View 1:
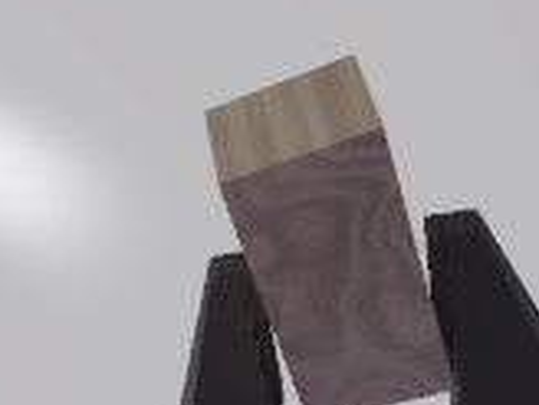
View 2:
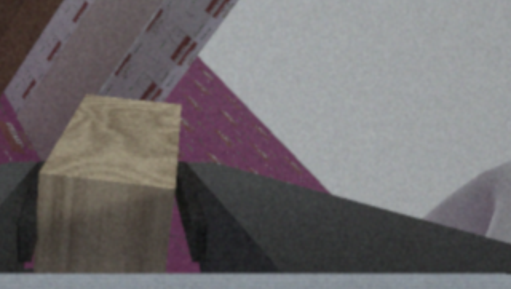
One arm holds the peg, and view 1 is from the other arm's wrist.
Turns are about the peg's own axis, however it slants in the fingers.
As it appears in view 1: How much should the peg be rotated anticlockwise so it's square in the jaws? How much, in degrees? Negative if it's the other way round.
-5

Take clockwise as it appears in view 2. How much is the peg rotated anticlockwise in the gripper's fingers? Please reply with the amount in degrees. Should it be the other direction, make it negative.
-5
